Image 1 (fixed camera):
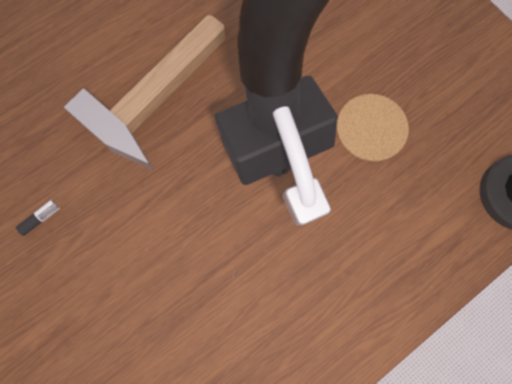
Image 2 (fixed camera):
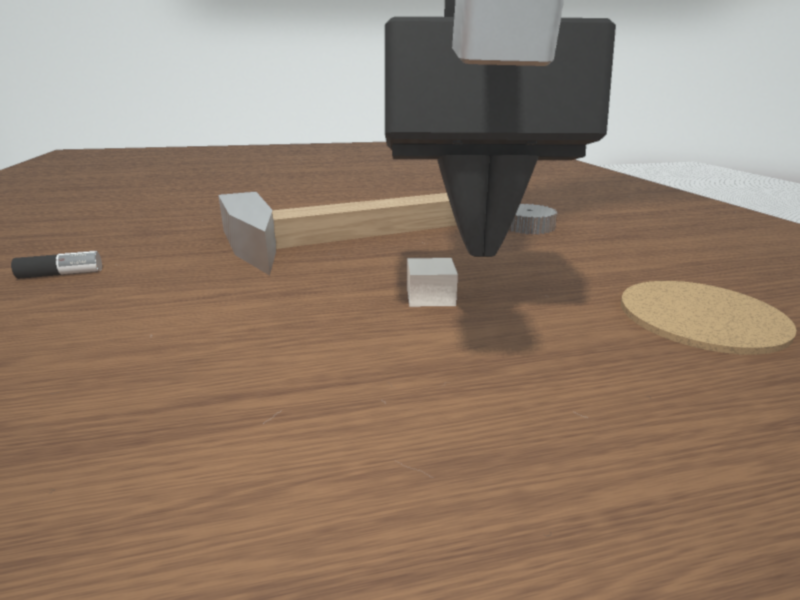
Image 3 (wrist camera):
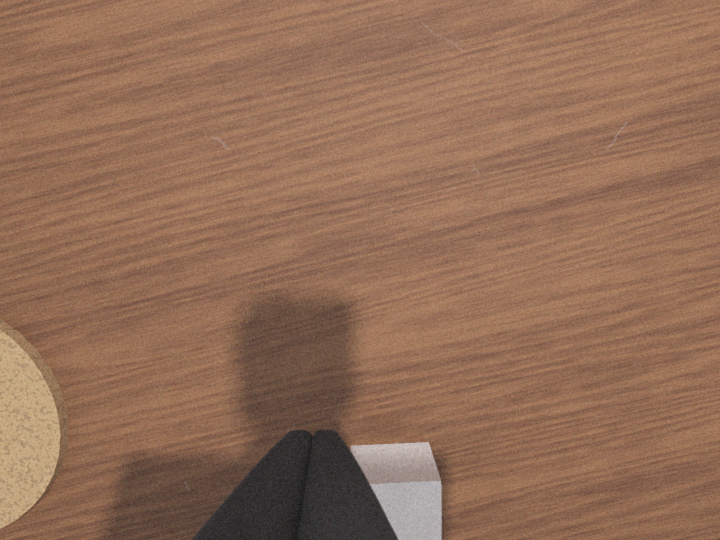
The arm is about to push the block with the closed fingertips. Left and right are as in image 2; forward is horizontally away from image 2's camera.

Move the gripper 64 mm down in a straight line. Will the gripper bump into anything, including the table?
Yes.
